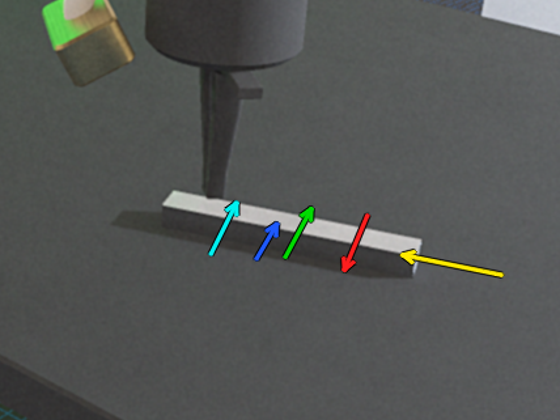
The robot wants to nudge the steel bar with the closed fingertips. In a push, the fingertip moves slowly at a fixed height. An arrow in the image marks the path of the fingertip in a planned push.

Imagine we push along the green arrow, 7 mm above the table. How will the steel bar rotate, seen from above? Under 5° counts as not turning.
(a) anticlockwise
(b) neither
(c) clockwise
a
